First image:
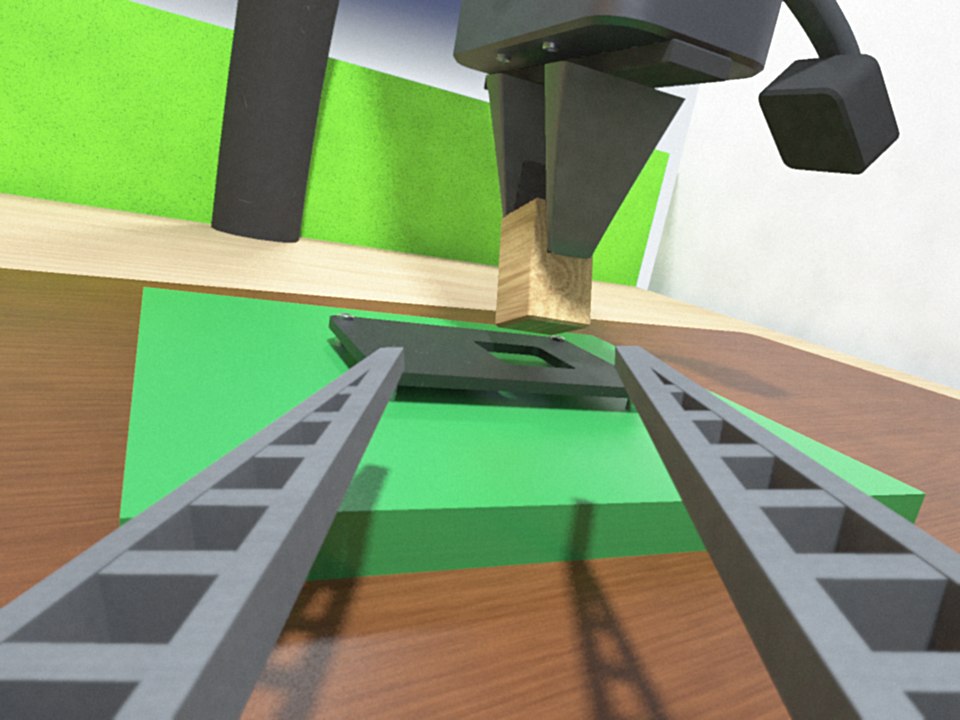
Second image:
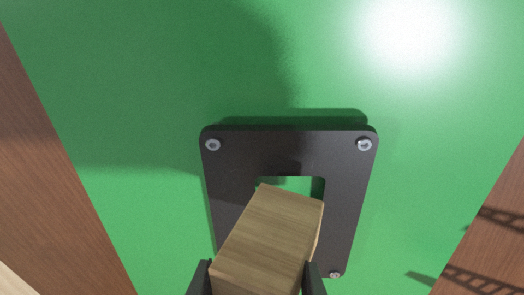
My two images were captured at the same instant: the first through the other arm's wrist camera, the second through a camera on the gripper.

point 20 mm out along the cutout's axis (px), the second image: (291, 240)
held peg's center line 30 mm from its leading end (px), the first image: (545, 245)
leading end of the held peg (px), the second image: (290, 212)
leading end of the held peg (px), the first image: (541, 327)
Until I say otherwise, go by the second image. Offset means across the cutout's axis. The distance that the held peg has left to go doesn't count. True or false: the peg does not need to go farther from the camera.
False
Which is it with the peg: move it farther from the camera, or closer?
Move it farther from the camera, 4.8 mm.
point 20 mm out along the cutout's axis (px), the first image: (535, 299)
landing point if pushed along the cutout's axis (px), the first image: (535, 355)
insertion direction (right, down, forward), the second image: [0.02, -0.64, 0.77]
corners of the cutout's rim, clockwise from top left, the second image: (254, 176), (326, 176), (319, 221), (256, 221)
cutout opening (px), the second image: (289, 200)
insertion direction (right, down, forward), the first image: [-0.19, 0.95, 0.23]
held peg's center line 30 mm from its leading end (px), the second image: (260, 275)
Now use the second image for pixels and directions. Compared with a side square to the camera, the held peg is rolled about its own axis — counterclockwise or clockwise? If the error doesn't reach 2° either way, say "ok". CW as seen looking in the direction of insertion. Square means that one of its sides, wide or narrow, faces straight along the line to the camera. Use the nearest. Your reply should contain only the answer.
counterclockwise
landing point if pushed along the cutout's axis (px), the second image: (289, 192)
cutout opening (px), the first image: (523, 354)
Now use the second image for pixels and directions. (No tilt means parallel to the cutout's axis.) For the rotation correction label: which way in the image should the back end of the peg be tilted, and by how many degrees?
Right, 21.6°
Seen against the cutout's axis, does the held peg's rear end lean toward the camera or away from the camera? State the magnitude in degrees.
toward, 4.1°
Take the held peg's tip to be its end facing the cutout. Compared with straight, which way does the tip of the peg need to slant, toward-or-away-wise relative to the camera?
Toward the camera
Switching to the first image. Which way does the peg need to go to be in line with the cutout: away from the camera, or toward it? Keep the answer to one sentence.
It needs to go toward the camera.
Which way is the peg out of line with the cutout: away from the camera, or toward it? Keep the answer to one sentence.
It is out of line away from the camera.
